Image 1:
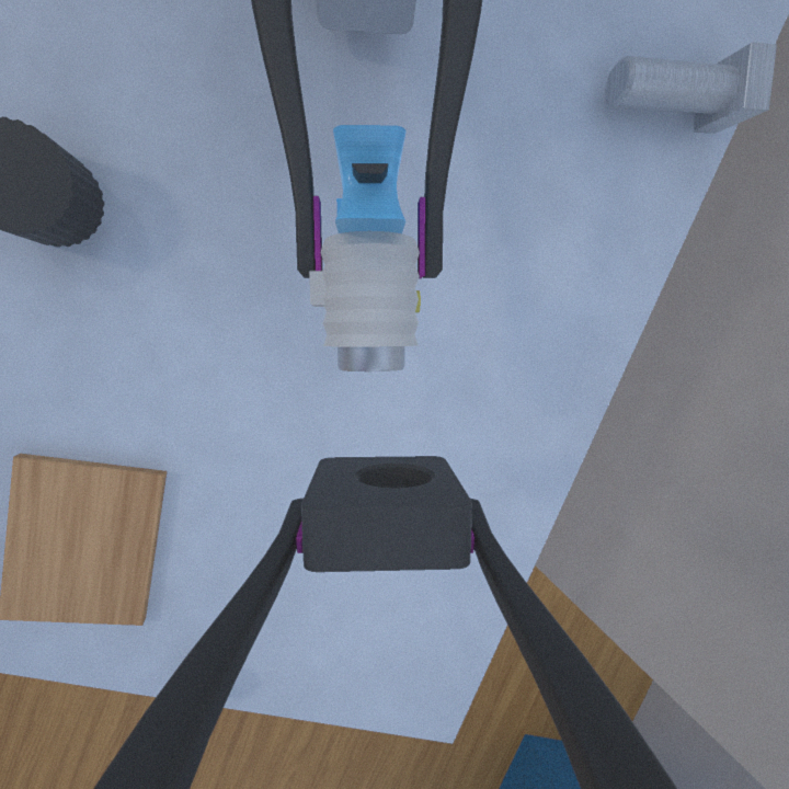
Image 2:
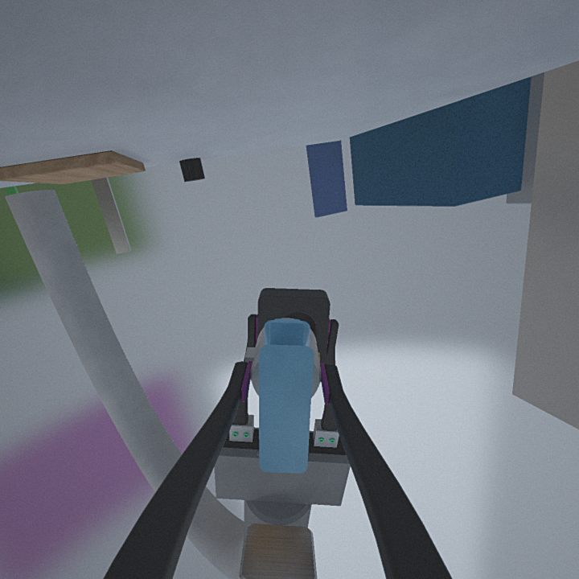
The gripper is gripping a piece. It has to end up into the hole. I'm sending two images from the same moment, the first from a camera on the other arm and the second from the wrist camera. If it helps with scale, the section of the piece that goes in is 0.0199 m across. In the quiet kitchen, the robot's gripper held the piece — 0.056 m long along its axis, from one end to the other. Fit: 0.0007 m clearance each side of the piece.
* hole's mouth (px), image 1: [394, 474]
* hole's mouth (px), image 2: [298, 329]

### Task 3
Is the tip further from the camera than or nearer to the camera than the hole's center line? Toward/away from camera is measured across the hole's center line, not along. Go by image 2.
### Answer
nearer

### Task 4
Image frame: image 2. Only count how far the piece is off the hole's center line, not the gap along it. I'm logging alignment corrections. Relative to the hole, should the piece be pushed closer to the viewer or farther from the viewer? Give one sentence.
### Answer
It should be pushed farther from the viewer.
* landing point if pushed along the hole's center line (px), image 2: [287, 316]
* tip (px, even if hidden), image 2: [286, 339]
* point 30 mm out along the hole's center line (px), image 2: [299, 354]
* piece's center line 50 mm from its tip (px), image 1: [369, 190]

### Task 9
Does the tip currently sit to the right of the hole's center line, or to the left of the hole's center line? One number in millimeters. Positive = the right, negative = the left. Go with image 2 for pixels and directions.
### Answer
-6.1

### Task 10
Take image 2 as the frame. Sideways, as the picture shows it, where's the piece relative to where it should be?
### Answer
Too far left
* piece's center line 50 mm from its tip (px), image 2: [285, 402]
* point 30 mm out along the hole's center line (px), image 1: [394, 371]
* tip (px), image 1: [371, 369]
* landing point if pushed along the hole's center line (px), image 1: [372, 467]

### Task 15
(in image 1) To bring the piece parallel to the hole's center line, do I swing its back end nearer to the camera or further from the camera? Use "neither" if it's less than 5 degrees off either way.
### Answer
neither

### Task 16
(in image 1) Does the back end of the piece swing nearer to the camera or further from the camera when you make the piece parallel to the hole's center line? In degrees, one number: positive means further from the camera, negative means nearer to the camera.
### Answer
0.0
